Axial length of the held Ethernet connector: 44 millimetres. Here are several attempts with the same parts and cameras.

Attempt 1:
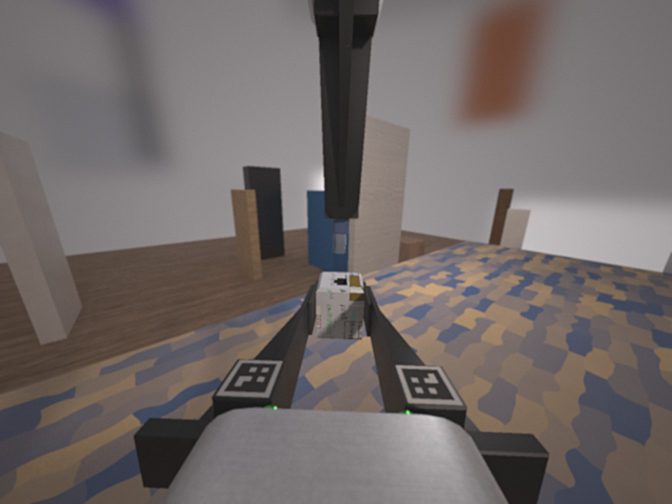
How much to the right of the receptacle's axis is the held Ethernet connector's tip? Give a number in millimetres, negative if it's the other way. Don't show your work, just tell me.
-1.6
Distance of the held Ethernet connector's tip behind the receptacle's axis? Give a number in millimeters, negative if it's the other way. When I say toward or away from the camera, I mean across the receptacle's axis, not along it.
2.9
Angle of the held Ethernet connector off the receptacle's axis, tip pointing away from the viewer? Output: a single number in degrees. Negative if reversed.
-1
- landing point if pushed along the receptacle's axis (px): (340, 279)

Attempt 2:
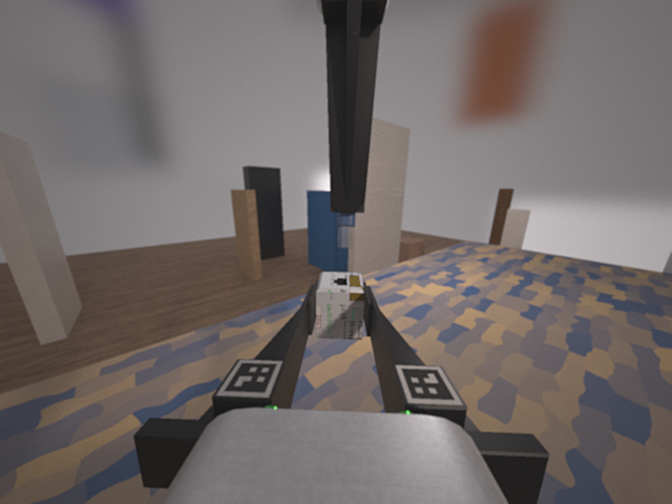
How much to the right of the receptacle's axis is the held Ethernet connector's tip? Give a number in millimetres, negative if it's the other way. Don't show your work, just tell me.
2.0
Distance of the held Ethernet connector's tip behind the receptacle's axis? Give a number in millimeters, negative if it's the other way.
-3.8
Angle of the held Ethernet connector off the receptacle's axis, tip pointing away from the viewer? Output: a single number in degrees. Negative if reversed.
-14
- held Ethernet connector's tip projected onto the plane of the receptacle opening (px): (344, 283)

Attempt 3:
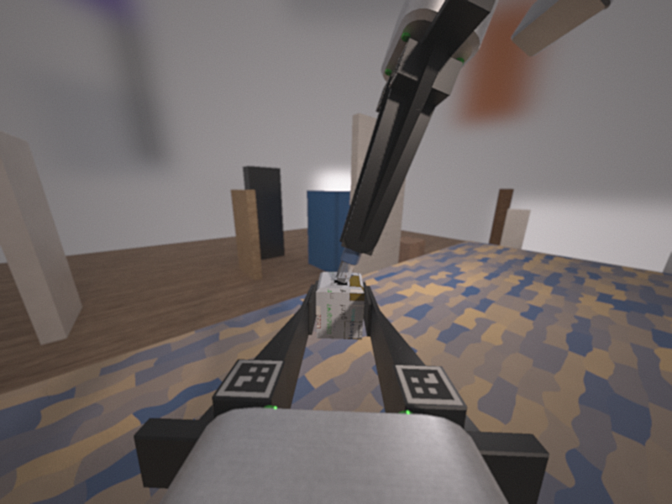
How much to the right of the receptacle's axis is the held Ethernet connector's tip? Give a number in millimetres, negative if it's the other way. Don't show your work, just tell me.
0.6
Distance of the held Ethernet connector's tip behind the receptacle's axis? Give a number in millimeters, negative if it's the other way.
-1.6
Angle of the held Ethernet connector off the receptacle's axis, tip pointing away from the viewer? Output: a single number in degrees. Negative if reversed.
-6
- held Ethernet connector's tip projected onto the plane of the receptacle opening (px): (342, 282)
